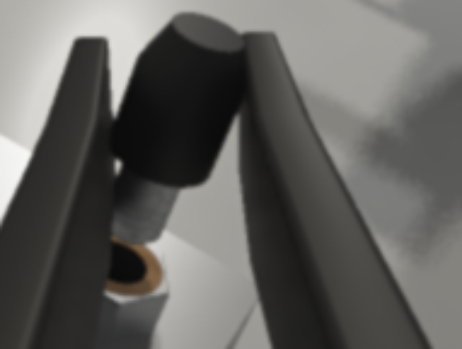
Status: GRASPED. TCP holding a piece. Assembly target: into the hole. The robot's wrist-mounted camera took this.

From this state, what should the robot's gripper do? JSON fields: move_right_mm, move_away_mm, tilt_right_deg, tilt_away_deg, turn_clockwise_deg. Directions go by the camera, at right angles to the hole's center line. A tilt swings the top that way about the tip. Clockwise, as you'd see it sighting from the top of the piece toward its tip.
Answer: {"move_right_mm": 0.0, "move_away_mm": 0.0, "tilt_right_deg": 0, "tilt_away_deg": -1, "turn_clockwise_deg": 0}

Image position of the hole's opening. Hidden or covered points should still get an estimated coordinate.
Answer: [116, 261]

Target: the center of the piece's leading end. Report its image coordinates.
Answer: [129, 230]

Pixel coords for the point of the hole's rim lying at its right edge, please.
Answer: [146, 274]

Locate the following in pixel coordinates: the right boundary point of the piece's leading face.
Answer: [149, 238]

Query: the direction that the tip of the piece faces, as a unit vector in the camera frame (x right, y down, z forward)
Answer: [-0.28, 0.84, 0.47]

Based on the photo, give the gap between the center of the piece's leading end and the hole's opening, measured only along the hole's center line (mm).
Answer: 6.2

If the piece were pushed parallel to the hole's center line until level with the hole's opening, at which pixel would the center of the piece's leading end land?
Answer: [116, 262]

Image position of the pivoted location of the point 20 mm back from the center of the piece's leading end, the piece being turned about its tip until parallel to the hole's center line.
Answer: [173, 120]
